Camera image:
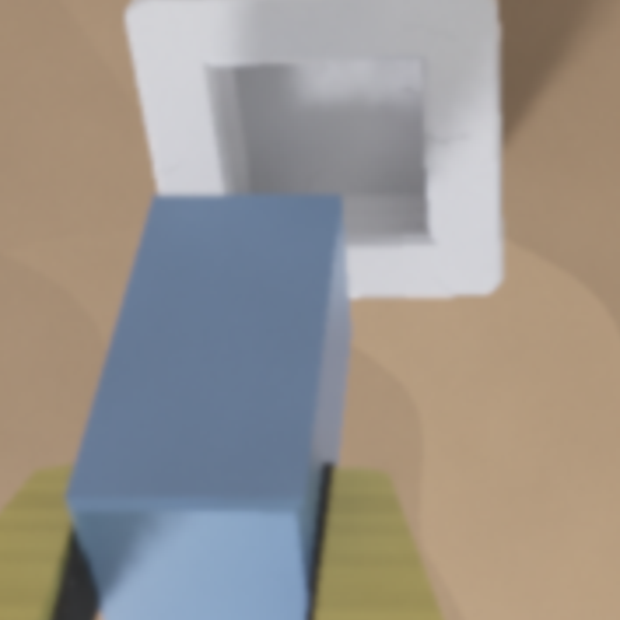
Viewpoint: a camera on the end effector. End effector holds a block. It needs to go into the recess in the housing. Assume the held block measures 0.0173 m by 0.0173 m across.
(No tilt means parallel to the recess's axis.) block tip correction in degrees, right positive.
2

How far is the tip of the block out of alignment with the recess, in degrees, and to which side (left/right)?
2 degrees, left

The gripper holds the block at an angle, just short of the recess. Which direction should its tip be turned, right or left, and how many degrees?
Right, 2 degrees

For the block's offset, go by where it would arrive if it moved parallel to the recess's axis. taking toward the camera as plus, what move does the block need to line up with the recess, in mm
+8.6 mm

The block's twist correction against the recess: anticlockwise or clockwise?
The twist correction is anticlockwise.

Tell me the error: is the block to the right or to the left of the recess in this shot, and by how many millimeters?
To the left, 4.1 millimeters

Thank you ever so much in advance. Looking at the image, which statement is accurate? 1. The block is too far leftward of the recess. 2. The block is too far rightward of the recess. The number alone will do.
1

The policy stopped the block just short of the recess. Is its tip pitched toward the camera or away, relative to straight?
Its tip is pitched toward the camera.

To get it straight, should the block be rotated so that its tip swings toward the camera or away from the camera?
Away from the camera
